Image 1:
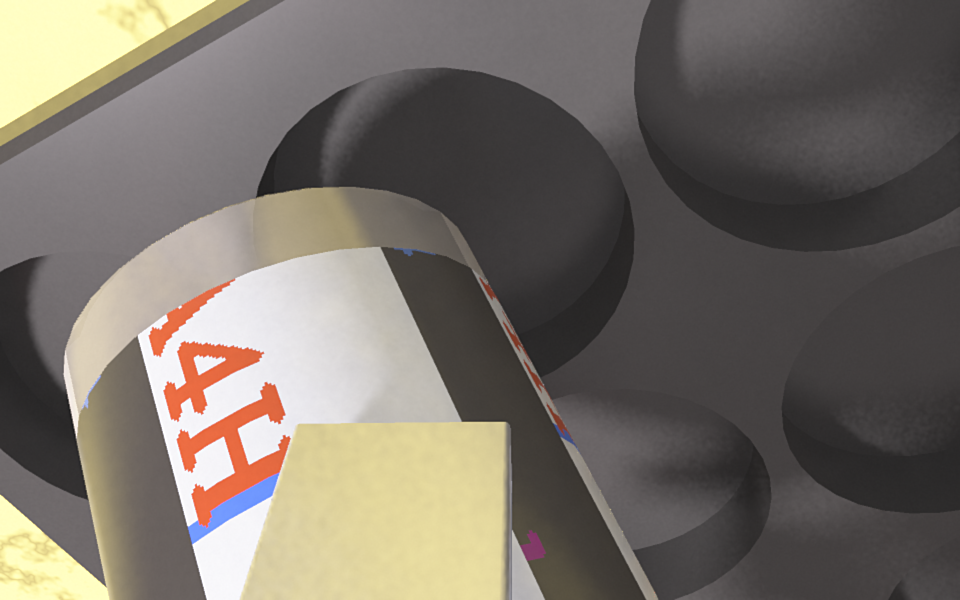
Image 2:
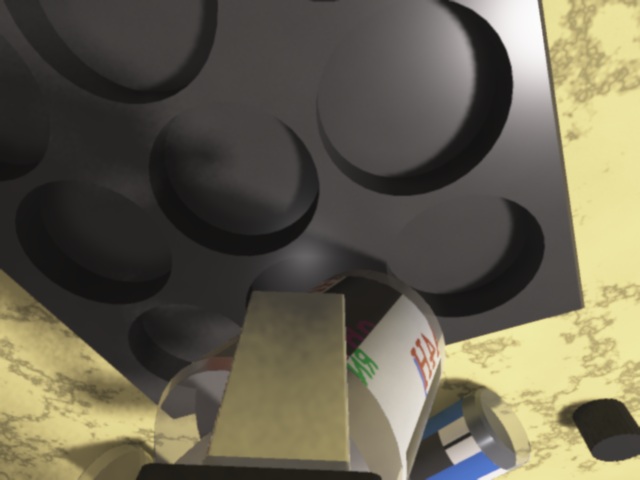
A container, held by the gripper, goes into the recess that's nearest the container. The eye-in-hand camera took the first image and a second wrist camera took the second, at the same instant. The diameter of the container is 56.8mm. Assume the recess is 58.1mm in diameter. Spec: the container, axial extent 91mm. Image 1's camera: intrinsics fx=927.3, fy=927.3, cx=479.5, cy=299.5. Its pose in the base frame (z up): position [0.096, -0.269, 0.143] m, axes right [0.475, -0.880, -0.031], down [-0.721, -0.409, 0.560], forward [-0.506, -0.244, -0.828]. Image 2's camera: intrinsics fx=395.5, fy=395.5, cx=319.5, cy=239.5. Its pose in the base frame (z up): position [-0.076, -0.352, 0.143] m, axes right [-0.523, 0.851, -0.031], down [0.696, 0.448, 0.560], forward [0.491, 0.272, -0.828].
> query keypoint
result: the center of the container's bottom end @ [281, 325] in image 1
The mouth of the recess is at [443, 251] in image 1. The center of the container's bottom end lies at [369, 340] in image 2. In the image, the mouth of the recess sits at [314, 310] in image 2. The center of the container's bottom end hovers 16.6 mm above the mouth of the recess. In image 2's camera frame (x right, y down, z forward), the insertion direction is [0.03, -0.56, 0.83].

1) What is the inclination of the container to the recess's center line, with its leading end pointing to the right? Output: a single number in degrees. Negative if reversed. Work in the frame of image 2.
+23

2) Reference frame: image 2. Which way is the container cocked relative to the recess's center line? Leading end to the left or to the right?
right

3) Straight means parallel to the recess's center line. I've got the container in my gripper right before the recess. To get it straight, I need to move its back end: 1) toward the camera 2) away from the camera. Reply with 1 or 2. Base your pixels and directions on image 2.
2

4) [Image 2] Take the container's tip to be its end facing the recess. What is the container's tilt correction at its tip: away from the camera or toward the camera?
The tip needs 24° toward the camera.
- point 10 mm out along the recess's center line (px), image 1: [438, 287]
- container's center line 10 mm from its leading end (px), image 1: [302, 382]
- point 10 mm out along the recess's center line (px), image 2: [313, 328]
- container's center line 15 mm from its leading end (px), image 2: [355, 357]
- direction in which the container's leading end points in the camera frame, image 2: [0.43, -0.17, 0.89]
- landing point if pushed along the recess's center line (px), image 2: [366, 309]
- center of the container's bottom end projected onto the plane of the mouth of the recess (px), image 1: [303, 262]
